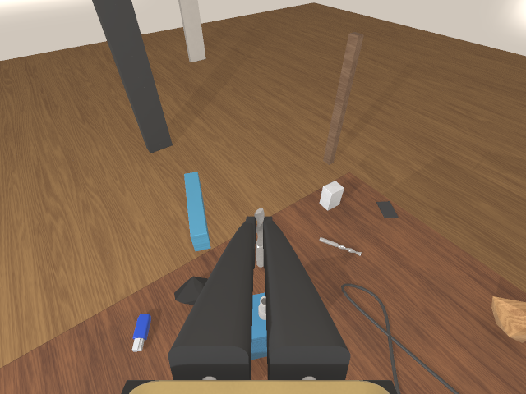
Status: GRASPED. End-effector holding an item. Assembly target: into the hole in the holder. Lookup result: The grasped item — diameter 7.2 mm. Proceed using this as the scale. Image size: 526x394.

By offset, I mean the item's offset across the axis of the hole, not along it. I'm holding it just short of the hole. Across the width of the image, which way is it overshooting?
To the left.
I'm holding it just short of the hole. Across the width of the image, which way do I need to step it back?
To the right.
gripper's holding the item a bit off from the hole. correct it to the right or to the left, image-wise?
to the right
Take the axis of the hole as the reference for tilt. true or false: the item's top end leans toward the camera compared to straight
true
